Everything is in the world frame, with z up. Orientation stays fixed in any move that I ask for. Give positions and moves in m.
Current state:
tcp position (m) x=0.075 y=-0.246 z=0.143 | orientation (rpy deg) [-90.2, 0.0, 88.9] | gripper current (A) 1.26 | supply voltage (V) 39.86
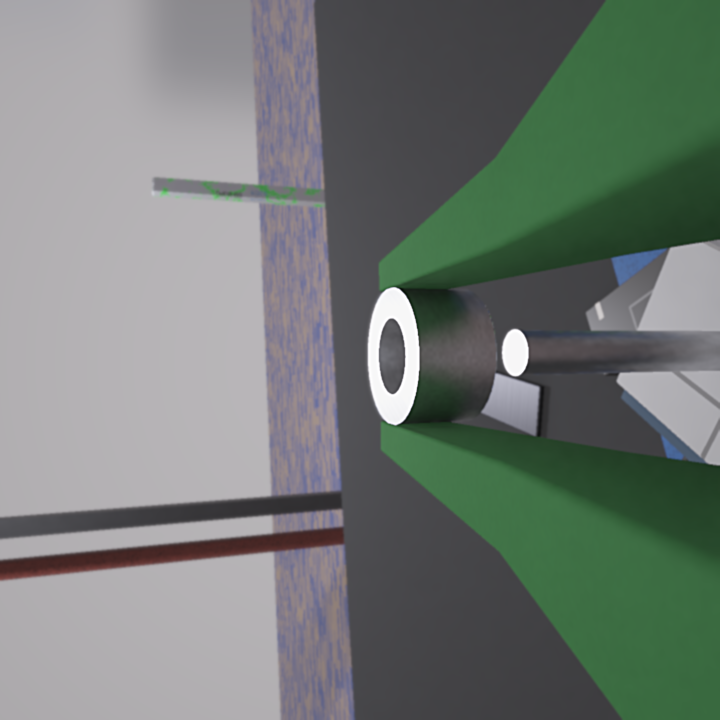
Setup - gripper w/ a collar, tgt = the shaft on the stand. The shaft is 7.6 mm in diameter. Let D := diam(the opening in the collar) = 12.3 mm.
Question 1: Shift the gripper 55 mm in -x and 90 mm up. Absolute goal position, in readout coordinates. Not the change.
x=0.020 y=-0.246 z=0.233
